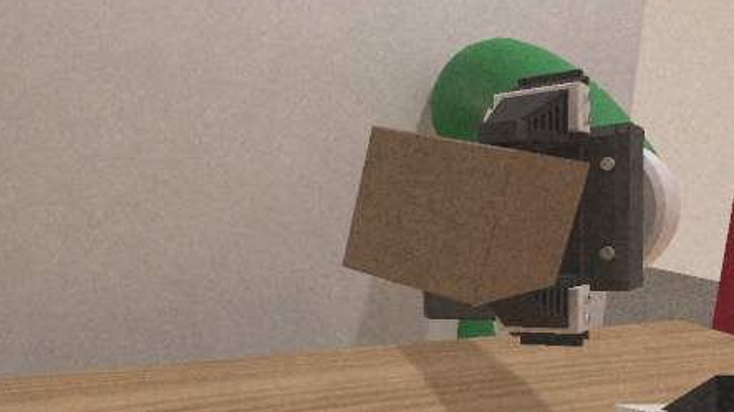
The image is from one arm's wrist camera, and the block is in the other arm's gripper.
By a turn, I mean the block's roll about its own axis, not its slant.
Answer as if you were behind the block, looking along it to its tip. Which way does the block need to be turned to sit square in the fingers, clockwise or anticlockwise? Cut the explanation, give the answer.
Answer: Clockwise

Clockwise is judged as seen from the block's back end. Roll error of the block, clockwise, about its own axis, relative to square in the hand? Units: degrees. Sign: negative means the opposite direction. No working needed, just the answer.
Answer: -16

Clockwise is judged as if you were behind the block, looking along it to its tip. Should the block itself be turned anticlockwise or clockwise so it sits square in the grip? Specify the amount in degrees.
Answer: Clockwise, 16°

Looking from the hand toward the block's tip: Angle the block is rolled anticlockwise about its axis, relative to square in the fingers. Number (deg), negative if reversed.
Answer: 16
